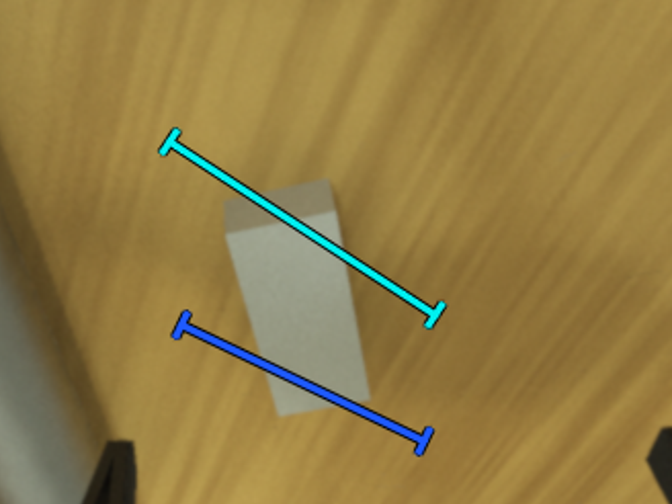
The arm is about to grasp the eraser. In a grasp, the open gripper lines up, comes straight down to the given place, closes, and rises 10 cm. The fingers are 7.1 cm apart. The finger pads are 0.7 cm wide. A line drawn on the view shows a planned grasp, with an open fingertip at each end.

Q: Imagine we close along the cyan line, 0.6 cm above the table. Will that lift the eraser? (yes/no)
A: no
